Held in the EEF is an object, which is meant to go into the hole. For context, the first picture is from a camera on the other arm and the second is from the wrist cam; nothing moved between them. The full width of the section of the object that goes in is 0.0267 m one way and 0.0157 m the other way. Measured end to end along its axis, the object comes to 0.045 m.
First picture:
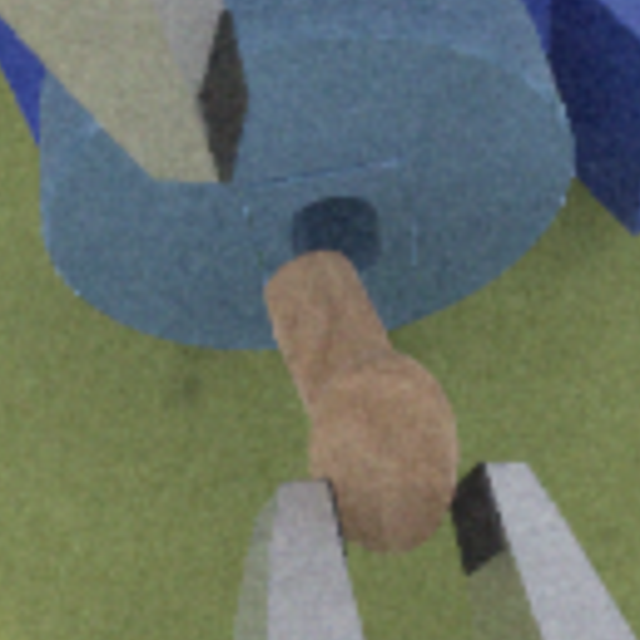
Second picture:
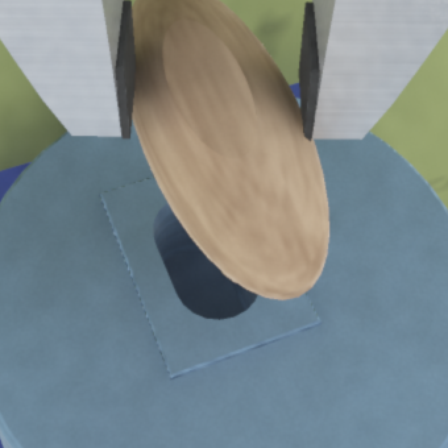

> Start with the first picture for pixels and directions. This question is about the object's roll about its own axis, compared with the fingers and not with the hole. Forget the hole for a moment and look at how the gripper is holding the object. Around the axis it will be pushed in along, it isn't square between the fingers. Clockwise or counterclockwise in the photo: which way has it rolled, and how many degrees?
counterclockwise, 22 degrees
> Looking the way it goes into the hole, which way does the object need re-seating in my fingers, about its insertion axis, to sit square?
Clockwise
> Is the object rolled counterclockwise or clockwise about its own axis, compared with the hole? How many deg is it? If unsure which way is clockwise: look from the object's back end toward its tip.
1° clockwise
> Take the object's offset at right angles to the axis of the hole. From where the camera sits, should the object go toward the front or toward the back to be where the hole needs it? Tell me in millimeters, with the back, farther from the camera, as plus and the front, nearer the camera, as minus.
+2 mm
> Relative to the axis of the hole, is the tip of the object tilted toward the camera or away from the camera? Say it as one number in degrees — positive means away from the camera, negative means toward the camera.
1
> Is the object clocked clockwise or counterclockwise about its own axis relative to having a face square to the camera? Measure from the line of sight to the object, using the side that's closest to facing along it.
clockwise
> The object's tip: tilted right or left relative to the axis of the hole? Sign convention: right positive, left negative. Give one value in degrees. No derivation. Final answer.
-12
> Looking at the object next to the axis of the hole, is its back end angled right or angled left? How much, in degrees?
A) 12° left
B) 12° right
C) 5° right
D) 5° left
B
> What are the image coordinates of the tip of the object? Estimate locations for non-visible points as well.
[310, 296]
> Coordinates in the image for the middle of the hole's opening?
[336, 240]
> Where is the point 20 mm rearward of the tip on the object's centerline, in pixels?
[353, 388]
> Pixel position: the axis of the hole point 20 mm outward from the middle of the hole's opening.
[354, 333]
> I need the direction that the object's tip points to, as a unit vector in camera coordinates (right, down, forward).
[-0.43, -0.70, 0.57]
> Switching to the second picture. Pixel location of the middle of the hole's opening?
[205, 254]
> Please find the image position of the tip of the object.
[246, 220]
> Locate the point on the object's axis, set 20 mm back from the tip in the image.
[231, 168]
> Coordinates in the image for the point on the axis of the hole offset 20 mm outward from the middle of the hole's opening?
[210, 197]
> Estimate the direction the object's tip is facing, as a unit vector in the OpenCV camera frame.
[0.16, 0.52, 0.84]
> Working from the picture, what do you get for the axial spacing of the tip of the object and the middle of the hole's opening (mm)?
12
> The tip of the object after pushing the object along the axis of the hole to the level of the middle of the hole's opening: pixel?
[241, 254]
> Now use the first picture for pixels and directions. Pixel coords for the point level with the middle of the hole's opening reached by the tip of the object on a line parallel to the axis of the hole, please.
[300, 239]
